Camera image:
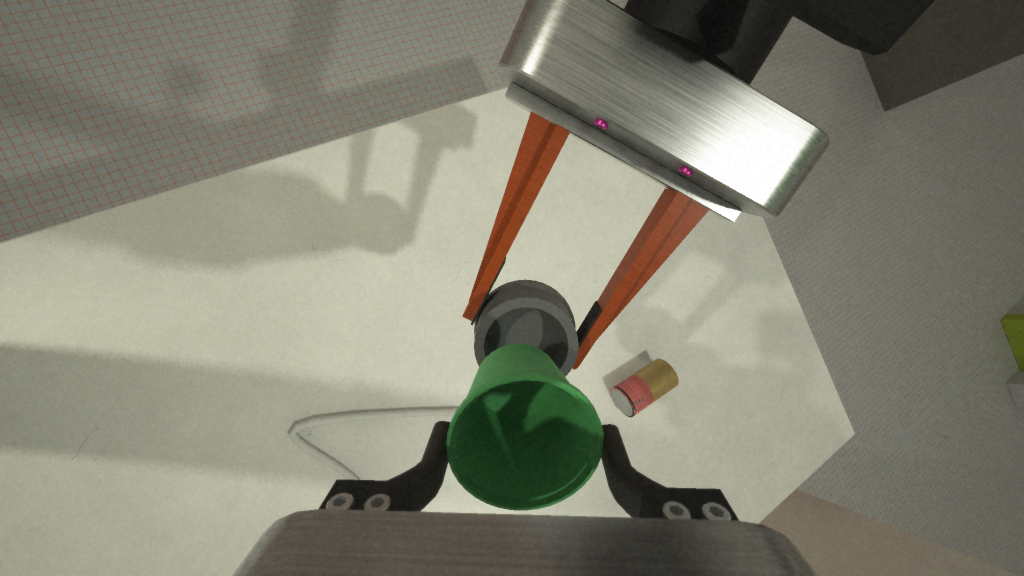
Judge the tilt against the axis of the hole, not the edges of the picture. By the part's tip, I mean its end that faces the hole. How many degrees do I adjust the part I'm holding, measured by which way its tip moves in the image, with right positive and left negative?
3°
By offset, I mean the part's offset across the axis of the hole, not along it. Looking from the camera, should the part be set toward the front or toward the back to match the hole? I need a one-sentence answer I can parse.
It should be set toward the front.
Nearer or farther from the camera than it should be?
farther
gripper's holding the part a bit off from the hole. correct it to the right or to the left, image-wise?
to the right
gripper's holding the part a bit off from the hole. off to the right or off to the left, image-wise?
to the left
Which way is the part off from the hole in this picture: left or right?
left
